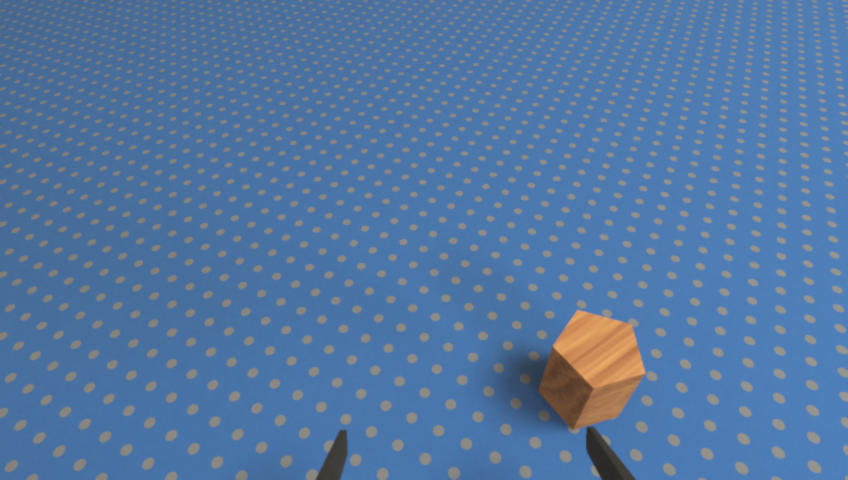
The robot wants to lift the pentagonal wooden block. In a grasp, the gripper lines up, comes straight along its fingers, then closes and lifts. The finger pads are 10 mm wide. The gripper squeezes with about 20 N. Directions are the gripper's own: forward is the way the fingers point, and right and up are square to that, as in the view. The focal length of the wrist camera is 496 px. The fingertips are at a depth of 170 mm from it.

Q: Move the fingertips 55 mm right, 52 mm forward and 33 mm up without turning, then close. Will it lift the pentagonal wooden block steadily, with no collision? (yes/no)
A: no

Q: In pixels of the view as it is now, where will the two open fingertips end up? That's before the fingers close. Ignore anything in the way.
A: (489, 304) and (678, 301)
